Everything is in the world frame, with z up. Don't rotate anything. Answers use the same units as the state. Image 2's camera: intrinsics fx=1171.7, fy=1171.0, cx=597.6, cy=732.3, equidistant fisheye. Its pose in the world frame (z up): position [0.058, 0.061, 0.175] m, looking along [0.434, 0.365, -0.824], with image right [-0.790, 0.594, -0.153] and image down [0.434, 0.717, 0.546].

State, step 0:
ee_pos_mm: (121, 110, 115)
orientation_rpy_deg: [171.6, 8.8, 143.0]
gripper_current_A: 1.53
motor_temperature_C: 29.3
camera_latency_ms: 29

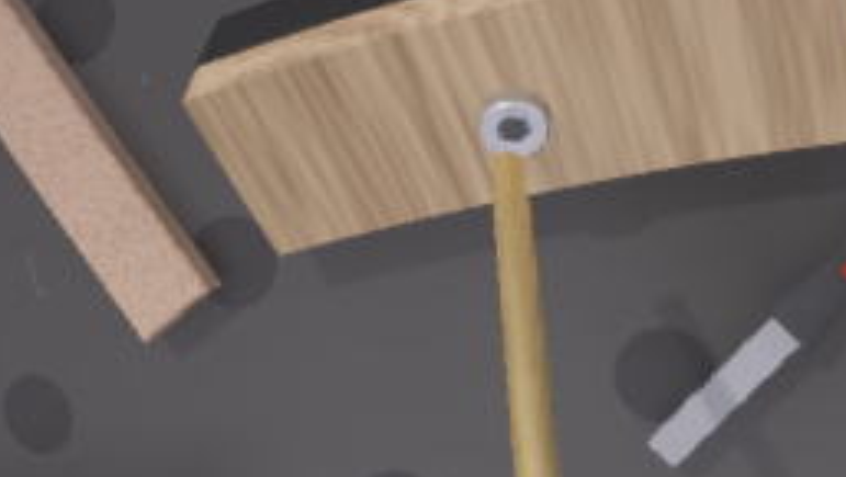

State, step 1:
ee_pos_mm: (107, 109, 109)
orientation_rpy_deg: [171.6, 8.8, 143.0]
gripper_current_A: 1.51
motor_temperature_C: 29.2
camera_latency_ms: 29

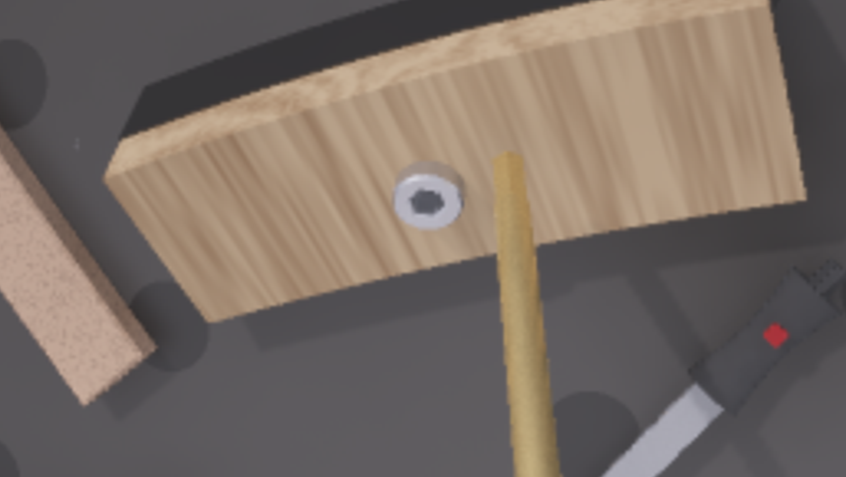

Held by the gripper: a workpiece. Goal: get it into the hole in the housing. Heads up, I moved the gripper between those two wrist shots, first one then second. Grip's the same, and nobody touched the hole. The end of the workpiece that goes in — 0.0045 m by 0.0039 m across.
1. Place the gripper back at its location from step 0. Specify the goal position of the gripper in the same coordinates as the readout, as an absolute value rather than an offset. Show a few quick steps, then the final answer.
Now at (107, 109, 109)
Move by (14, 1, 6)
x: 107 + 14 = 121
y: 109 + 1 = 110
z: 109 + 6 = 115
Final answer: (121, 110, 115)
